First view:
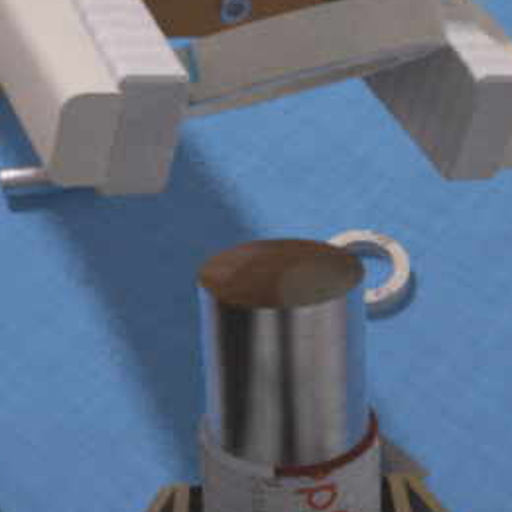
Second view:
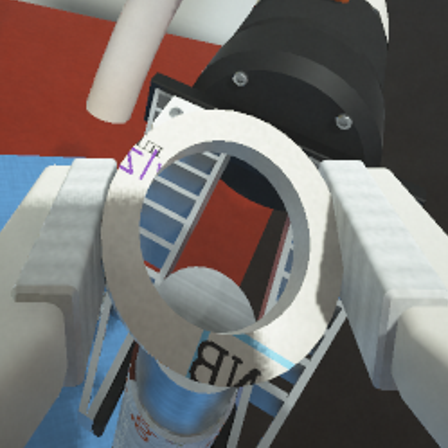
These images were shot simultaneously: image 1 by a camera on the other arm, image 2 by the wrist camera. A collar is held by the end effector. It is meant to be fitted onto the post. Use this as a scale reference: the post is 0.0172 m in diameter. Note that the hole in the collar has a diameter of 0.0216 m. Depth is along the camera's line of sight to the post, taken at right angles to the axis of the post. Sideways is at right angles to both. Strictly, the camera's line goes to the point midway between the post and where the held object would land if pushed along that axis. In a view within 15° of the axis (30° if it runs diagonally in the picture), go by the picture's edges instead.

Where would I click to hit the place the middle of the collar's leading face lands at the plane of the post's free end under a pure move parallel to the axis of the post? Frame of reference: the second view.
(191, 306)
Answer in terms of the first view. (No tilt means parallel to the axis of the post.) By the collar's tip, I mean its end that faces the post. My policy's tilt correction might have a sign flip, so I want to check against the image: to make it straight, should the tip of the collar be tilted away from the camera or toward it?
The tip should be tilted away from the camera.
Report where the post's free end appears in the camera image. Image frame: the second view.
(202, 323)
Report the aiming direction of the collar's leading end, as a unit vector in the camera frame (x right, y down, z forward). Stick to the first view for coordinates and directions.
[0.25, 0.96, -0.12]
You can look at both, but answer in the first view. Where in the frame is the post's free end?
(281, 271)
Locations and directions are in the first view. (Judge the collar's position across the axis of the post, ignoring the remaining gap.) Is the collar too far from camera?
No
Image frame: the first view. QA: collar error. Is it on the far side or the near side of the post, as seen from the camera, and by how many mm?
Near side, 1.3 mm
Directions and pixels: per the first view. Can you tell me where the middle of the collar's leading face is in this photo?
(298, 85)
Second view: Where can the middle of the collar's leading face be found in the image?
(216, 233)
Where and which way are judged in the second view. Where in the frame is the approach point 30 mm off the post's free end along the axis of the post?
(247, 205)
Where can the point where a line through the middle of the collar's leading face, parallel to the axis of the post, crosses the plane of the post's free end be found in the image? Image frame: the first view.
(305, 276)
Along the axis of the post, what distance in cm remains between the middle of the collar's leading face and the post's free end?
2.02 cm
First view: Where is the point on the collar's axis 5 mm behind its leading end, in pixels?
(285, 36)
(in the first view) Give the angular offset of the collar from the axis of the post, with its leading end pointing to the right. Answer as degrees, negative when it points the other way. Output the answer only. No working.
13
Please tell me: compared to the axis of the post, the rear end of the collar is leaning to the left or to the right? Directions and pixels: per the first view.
Left
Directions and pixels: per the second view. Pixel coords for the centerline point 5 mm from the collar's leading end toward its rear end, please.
(226, 227)
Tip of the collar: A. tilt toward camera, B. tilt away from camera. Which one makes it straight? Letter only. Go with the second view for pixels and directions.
A
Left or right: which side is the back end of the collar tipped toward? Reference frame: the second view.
Right
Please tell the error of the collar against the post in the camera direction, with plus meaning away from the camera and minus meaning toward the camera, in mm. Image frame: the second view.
+1.5 mm
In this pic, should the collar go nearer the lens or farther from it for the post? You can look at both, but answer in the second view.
Nearer
